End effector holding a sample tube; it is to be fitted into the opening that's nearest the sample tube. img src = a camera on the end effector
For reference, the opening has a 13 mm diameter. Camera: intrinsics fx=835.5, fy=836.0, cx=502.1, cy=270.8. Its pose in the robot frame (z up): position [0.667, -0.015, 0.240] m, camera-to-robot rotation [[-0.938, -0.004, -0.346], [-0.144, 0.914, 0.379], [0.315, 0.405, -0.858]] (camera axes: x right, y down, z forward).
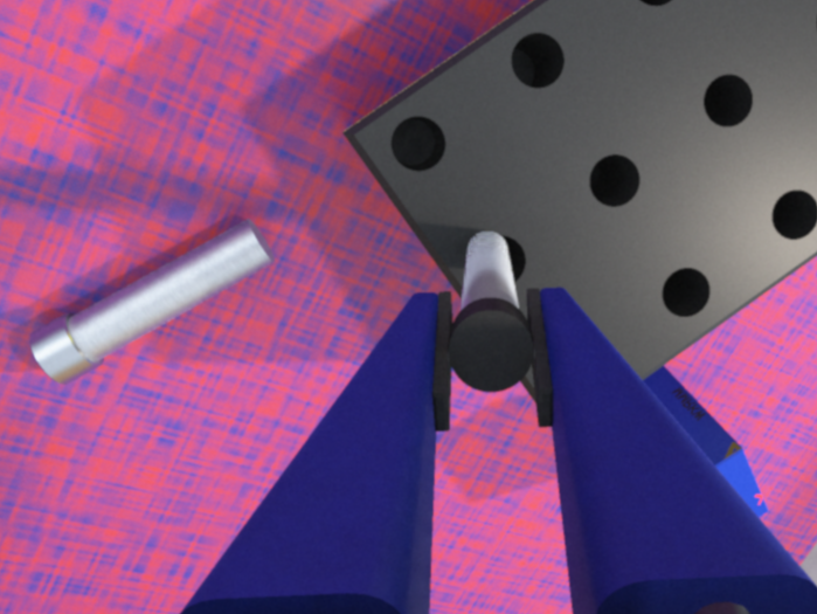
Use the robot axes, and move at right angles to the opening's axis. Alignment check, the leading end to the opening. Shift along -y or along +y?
+y
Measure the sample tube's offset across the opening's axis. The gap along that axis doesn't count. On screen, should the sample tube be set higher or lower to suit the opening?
lower
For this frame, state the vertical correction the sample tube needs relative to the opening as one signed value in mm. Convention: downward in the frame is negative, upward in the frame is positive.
-2.8 mm
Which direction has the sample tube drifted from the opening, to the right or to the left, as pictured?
It has drifted to the left.
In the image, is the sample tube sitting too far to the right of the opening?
No
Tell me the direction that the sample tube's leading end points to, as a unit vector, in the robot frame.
[-0.32, 0.20, -0.93]
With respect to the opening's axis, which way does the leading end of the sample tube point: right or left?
Right
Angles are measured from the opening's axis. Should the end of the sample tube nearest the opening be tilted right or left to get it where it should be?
left
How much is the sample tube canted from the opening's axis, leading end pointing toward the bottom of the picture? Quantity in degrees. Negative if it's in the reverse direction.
-1
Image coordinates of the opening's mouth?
(500, 261)
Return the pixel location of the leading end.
(487, 250)
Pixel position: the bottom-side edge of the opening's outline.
(500, 287)
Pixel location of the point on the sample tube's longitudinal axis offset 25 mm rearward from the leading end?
(488, 269)
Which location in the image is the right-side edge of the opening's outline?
(525, 260)
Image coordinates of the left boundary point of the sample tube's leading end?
(468, 250)
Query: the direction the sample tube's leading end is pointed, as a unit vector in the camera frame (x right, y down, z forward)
[-0.02, -0.19, 0.98]
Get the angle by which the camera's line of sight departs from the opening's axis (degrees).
12°
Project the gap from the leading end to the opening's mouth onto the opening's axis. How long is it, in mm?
Unclear from nearly end-on: roughly 0 to 13 mm. A look from the side would help.
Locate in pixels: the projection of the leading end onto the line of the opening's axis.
(500, 261)
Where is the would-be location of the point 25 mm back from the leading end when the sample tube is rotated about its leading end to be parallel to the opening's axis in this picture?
(502, 266)
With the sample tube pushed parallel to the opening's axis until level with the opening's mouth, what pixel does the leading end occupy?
(487, 250)
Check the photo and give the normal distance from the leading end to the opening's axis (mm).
4.3 mm
